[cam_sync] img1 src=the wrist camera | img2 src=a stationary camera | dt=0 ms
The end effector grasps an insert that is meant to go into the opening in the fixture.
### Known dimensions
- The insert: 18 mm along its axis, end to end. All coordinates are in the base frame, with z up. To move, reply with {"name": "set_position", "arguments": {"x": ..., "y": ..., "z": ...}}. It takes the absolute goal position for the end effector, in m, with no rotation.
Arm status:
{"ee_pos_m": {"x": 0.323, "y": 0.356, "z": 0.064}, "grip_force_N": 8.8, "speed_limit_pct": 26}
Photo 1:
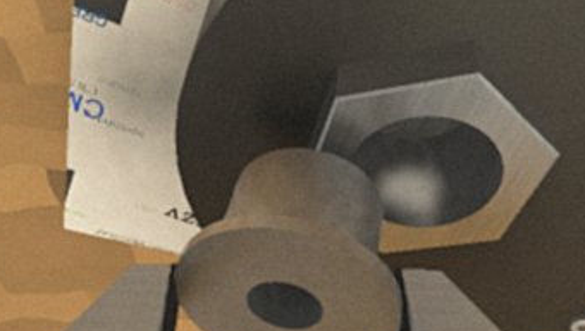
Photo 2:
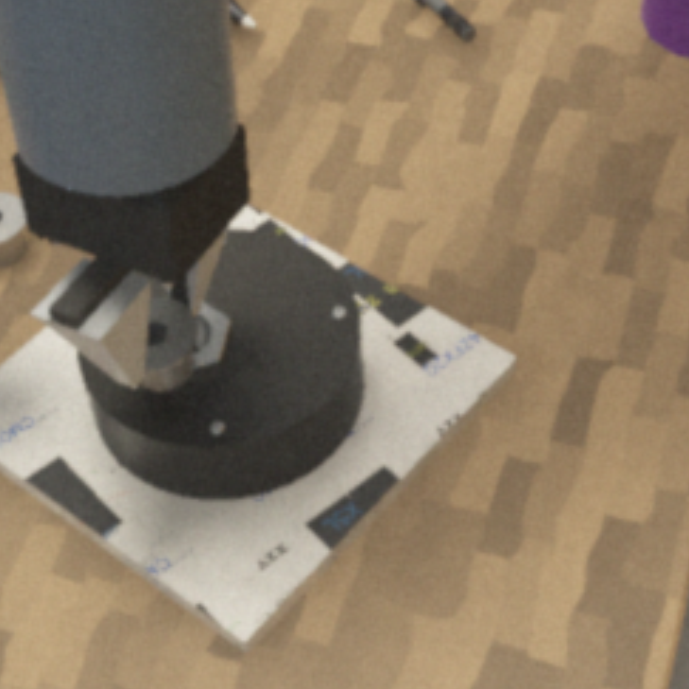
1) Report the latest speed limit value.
26%

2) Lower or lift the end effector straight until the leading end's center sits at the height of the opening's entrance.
{"name": "set_position", "arguments": {"x": 0.323, "y": 0.356, "z": 0.060}}

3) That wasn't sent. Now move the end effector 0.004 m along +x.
{"name": "set_position", "arguments": {"x": 0.327, "y": 0.356, "z": 0.064}}
